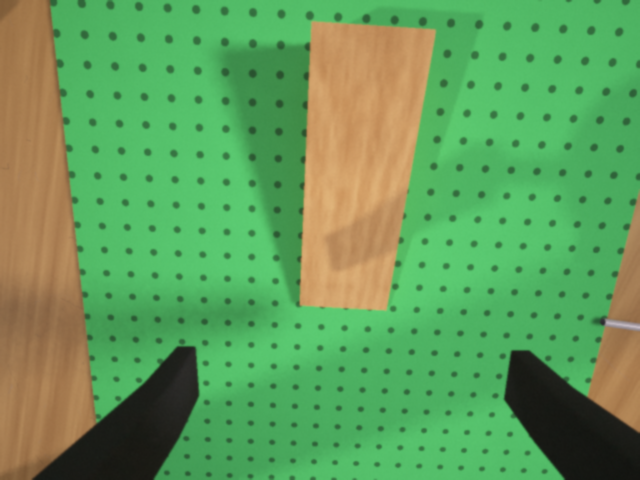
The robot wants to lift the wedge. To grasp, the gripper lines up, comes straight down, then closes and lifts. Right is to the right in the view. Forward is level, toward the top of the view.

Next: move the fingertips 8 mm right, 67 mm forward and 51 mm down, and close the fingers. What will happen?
It's held firmly, and lifts cleanly.
